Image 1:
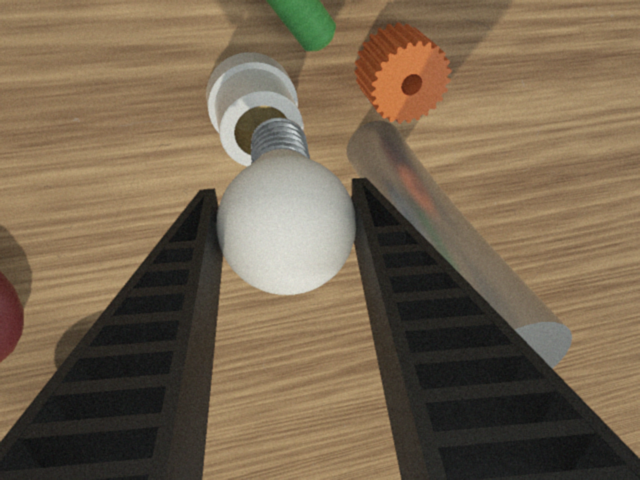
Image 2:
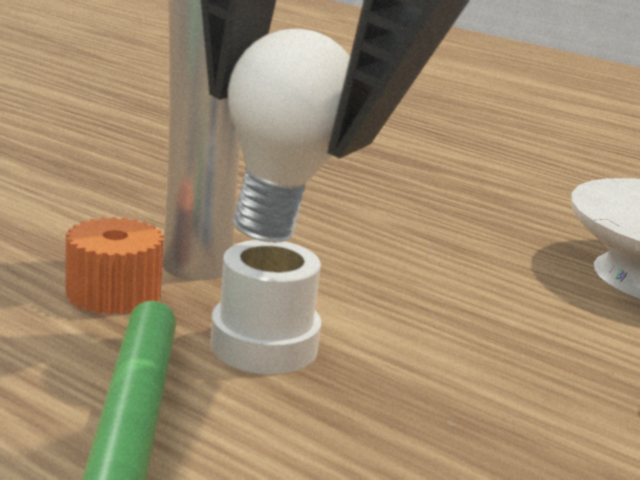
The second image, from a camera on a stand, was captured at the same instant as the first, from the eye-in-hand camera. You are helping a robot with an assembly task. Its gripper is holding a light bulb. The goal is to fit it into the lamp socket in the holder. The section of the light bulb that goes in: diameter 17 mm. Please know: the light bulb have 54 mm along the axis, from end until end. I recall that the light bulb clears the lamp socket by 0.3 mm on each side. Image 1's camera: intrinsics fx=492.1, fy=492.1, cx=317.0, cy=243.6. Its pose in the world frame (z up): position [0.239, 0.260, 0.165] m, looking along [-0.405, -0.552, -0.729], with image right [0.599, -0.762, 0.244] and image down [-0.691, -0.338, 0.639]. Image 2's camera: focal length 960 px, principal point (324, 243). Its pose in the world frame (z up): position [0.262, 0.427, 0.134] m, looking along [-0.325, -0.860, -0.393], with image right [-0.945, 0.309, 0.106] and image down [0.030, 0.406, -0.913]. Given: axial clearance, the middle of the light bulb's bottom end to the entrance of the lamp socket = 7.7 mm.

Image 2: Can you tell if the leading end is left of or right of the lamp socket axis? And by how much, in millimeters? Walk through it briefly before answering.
Leading end at (262, 229), lamp socket at (272, 258)
Gap along the axis ≈ 7.7 mm
Pushed straight in, it lands at (260, 255)
Its miss has a component of 12.4 px left
Scale that way ≈ 3.7 px/mm
Offset = 12.4 / 3.7 = 3.4 mm
So: left, 3.4 mm
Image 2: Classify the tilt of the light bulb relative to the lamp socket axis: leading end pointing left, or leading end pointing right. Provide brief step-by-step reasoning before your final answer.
Leading end at (262, 229)
50 mm back along its center line: (308, 50)
If it were straight, that would be at (278, 43)
The difference has a component of 29.6 px right
At about 4.04 px/mm, that's 29.6 / 4.04 = 7.3 mm
Its tail end leans asin(7.3 / 50) = 8° that way, so its leading end points left
So: left
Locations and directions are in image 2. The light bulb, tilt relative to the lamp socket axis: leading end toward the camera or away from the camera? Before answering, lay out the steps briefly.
If it were straight, the light bulb would be seen about 67° from end-on
It's seen about 66° from end-on
Its tail end leans 67 - 66 = 1° toward the camera, so its leading end points away from the camera
So: away
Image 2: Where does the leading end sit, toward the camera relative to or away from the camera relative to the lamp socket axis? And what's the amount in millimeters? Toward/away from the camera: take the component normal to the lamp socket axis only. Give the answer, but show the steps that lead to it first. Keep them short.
Image 2: leading end at (262, 229), lamp socket at (272, 258)
Image 1: leading end at (278, 141), lamp socket at (262, 132)
Let g be the gap along the axis, d the offset away from image 2's camera, and s the offset to the right in image 2
s ≈ -3.4 mm
In image 2 it looks 7.7 mm out along the axis: 0.91 g + 0.41 d = 7.7
In image 1 it looks 3.9 mm out along the axis: 0.49 g + 0.81 d + 0.33 s = 3.9
Solving: g = 7.8 mm, d = 1.5 mm
So: away, 1.5 mm
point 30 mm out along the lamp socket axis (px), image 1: (280, 185)
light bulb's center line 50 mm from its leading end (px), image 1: (290, 262)
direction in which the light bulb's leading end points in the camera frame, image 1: [-0.11, -0.70, 0.71]
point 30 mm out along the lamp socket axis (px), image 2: (282, 153)
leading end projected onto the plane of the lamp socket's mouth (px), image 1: (274, 129)
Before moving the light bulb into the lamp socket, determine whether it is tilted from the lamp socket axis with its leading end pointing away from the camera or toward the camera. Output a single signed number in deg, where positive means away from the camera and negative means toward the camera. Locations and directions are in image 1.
-1
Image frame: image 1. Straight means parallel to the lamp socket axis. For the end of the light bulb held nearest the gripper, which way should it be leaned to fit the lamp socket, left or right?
right
